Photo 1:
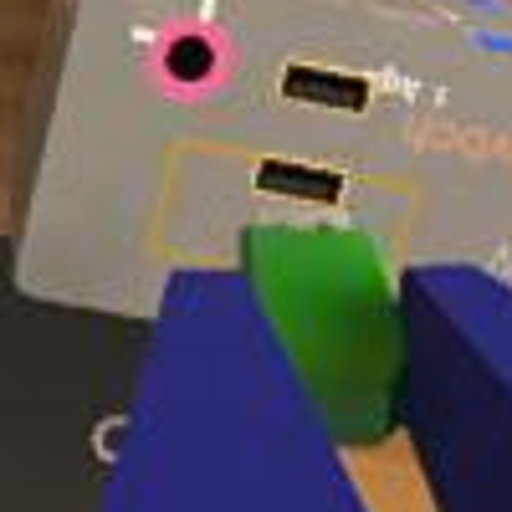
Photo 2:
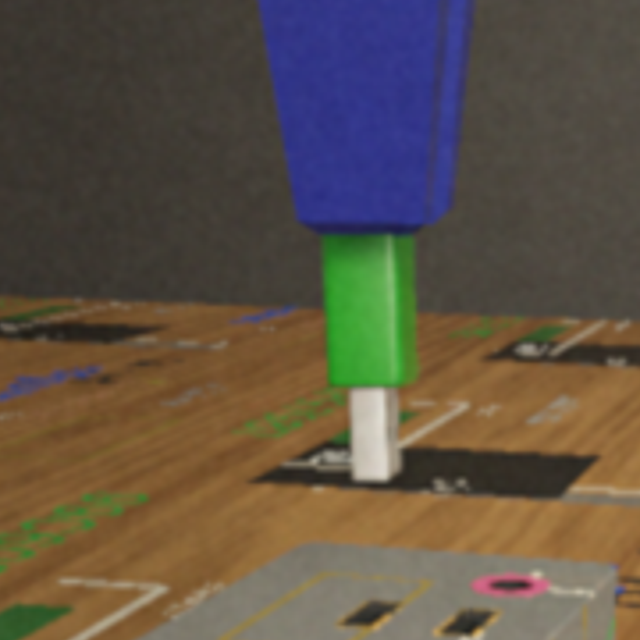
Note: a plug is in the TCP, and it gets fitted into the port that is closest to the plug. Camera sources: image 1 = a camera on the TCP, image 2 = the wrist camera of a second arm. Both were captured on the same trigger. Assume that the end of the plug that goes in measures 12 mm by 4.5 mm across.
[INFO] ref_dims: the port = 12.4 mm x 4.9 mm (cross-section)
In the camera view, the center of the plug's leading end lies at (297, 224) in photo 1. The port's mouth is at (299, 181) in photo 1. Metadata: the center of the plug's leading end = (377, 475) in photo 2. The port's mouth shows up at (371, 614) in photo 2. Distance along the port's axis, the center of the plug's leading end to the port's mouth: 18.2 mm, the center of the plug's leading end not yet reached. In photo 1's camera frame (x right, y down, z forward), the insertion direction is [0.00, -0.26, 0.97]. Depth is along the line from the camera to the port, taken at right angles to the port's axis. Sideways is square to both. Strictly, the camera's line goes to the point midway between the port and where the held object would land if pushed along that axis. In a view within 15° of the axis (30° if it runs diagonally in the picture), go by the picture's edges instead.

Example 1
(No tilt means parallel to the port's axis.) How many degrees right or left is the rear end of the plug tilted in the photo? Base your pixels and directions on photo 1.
6° left.
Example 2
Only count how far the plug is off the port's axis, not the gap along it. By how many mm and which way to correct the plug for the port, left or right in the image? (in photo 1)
2.8 mm right
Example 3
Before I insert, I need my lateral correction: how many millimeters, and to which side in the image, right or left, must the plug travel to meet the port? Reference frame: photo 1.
2.8 mm, right
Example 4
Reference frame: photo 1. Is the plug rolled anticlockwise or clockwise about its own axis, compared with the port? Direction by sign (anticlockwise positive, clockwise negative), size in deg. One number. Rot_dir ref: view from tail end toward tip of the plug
12
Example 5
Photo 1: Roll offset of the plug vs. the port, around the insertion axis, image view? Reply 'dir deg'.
ccw 12
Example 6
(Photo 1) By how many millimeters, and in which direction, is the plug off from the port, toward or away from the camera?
2.4 mm toward the camera
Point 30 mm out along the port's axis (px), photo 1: (344, 265)
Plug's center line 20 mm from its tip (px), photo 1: (310, 291)
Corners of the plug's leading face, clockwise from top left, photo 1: (251, 206), (346, 209), (343, 241), (249, 239)
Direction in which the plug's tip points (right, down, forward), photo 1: [0.11, -0.28, 0.95]
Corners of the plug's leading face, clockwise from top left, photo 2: (352, 480), (367, 471), (400, 471), (387, 480)
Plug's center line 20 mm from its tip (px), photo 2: (371, 323)
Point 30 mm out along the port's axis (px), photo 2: (365, 391)
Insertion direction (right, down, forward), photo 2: [-0.02, 0.96, 0.29]
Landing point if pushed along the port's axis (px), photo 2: (380, 606)
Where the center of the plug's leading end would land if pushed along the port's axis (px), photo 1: (274, 176)
